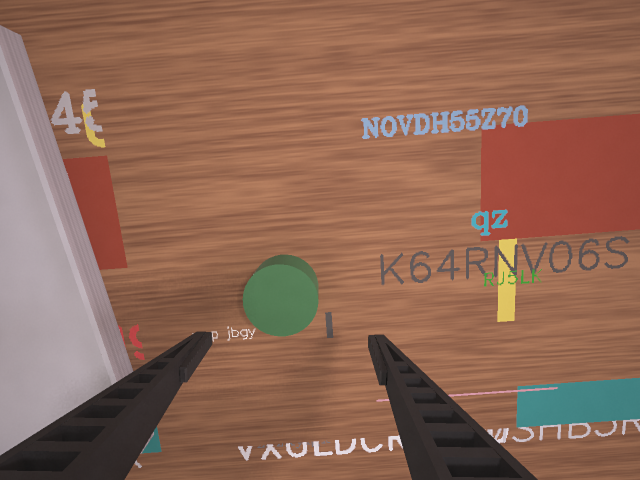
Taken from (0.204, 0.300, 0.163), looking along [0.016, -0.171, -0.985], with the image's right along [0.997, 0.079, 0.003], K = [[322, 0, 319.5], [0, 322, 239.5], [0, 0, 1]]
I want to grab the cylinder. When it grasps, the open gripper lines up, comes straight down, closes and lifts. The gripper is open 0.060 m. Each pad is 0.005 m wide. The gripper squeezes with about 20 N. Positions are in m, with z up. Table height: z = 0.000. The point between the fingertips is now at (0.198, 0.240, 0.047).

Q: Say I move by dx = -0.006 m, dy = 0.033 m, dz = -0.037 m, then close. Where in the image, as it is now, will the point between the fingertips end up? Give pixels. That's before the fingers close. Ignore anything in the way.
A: (288, 239)

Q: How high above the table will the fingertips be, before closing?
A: 0.010 m

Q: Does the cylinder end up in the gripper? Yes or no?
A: No

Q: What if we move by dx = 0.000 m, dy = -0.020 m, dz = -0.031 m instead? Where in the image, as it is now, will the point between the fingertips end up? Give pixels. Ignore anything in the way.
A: (293, 346)

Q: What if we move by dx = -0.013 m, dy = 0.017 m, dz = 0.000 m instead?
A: (257, 295)

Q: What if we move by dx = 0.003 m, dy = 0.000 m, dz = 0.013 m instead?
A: (296, 357)

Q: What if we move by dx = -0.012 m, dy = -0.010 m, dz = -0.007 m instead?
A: (261, 350)

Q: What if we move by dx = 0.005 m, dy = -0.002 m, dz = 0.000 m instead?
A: (301, 345)

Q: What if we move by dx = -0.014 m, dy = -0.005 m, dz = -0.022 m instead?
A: (264, 324)

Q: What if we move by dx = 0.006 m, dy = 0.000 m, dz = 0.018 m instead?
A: (304, 365)

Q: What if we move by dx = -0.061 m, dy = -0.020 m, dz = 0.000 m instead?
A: (133, 375)
